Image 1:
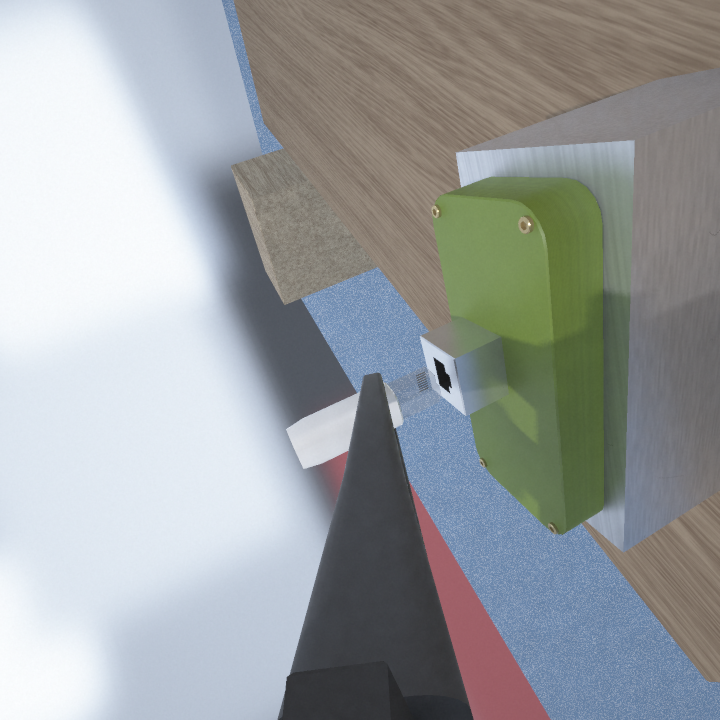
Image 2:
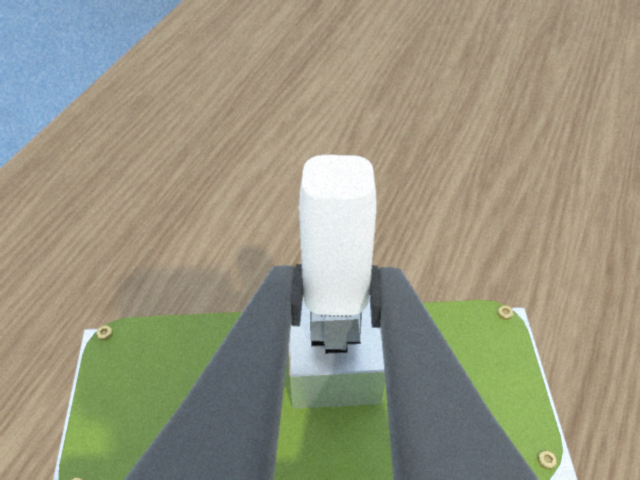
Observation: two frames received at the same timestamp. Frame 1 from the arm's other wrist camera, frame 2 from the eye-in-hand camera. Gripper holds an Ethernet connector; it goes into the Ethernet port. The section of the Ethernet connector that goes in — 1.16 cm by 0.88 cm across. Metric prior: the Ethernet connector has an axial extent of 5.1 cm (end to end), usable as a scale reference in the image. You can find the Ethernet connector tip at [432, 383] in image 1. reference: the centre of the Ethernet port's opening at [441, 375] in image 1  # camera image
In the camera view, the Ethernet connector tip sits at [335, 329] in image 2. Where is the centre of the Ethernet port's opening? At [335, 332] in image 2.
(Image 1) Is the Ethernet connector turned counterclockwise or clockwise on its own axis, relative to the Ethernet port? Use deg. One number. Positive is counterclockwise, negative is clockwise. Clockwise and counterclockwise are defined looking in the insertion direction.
-5
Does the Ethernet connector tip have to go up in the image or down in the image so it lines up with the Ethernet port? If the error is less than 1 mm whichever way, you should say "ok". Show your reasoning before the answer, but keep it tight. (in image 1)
Tip at [432, 383], Ethernet port at [441, 375]
Gap along the axis ≈ 5.0 mm
Pushed straight in, it lands at [445, 377]
Its miss has a component of 3.9 px down in the image
Scale that way ≈ 2.93 px/mm
Offset = 3.9 / 2.93 = 1.3 mm
Answer: Up
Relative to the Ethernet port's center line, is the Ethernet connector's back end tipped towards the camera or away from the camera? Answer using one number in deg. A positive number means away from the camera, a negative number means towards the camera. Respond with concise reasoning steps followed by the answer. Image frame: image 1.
If it were straight, the Ethernet connector would be seen about 71° from end-on
It's seen about 72° from end-on
Its back end leans 72 - 71 = 1° away from the camera, so its tip points towards the camera
Answer: 1
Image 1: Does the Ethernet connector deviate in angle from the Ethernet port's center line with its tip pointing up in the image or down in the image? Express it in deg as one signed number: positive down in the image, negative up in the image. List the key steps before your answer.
Tip at [432, 383]
50 mm back along its center line: [296, 448]
If it were straight, that would be at [297, 449]
The difference has a component of 1.4 px up in the image
At about 3.18 px/mm, that's 1.4 / 3.18 = 0.4 mm
Its back end leans asin(0.4 / 50) = 0° that way
Answer: 0
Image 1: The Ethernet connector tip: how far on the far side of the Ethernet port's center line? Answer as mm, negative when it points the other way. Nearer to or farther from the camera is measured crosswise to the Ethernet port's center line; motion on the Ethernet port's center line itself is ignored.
-1.8
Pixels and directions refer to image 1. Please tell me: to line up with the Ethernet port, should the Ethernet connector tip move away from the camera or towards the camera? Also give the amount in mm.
Away, 1.8 mm
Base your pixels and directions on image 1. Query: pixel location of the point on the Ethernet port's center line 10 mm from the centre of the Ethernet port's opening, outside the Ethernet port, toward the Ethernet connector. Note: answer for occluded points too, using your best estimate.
[416, 387]
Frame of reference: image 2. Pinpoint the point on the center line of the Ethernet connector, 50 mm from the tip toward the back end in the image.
[338, 178]
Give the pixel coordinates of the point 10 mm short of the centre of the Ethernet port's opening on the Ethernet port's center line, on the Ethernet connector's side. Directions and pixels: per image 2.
[335, 310]
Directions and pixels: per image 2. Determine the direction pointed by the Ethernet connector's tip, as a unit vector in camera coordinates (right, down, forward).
[0.01, 0.65, 0.76]
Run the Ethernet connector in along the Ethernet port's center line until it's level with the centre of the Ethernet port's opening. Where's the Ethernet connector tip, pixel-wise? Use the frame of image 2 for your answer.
[335, 340]
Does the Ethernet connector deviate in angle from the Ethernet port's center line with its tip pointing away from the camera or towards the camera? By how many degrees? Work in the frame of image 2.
Towards, 1°
